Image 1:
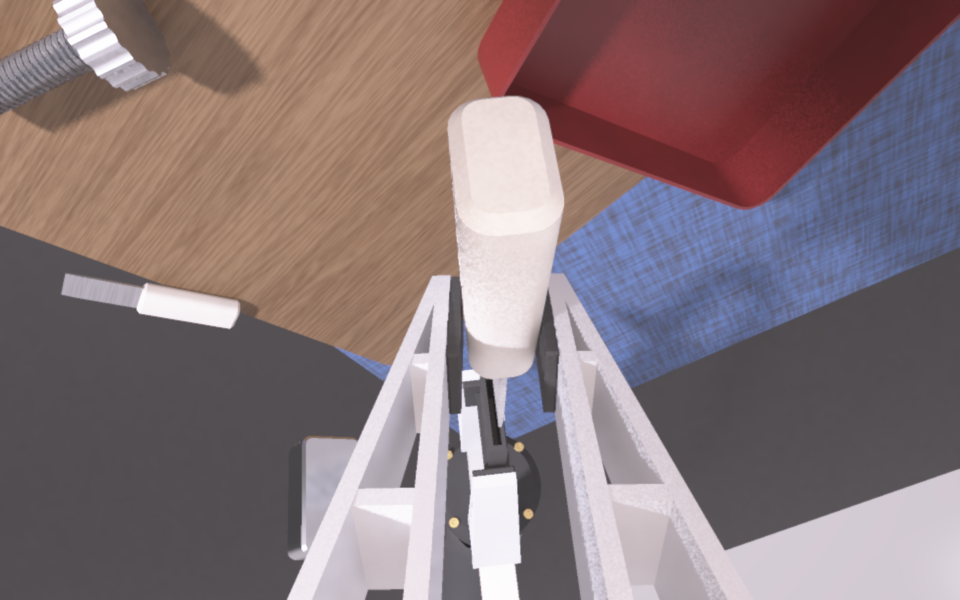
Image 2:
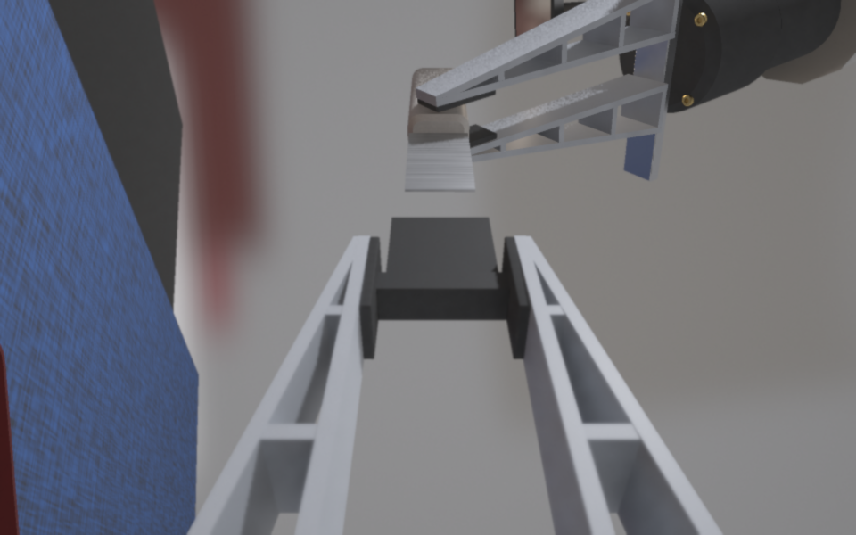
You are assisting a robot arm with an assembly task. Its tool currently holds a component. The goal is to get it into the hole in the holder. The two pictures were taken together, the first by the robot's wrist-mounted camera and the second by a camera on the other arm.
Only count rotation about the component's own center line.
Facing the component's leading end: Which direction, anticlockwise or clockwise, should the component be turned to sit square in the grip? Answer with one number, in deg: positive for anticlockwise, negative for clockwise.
6
